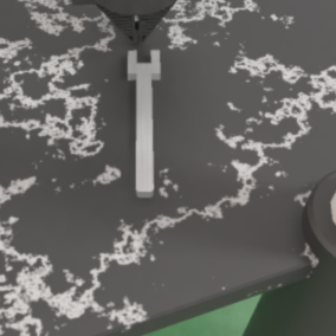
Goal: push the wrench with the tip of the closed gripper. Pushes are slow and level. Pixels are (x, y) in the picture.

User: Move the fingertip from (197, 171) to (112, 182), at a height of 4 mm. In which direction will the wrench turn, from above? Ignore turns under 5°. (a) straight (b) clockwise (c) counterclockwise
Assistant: b
